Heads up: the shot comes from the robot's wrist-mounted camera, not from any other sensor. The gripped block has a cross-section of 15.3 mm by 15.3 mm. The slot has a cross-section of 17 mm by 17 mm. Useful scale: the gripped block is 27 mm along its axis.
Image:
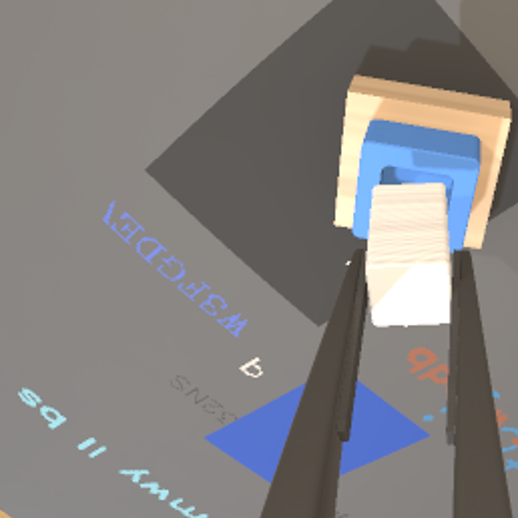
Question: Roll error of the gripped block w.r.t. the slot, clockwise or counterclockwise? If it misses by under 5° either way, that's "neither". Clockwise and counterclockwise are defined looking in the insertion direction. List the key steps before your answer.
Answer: Across its tip, its midline runs from (377, 214) to (444, 211)
Matched to the slot, that would run from (377, 208) to (443, 216)
So it's rolled about 11° counterclockwise
Answer: counterclockwise
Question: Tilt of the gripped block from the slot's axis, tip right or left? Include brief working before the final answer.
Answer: Tip at (410, 212)
20 mm back along its center line: (410, 271)
If it were straight, that would be at (401, 271)
The difference has a component of 8.4 px right
At about 5.21 px/mm, that's 8.4 / 5.21 = 1.6 mm
Its back end leans asin(1.6 / 20) = 5° that way, so its tip points left
Answer: left
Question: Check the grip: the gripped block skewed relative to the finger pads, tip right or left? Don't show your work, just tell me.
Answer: left
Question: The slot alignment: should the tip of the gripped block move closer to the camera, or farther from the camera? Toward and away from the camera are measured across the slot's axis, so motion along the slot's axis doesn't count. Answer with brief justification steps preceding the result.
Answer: Tip at (410, 212), slot at (413, 200)
Gap along the axis ≈ 13.2 mm
Pushed straight in, it lands at (416, 180)
Its miss has a component of 20.6 px closer to the camera
Scale that way ≈ 3.59 px/mm
Offset = 20.6 / 3.59 = 5.7 mm
Answer: farther
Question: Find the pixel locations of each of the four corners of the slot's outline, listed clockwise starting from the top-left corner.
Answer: (382, 164), (455, 176), (443, 234), (374, 223)
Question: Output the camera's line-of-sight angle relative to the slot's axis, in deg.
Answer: 34°
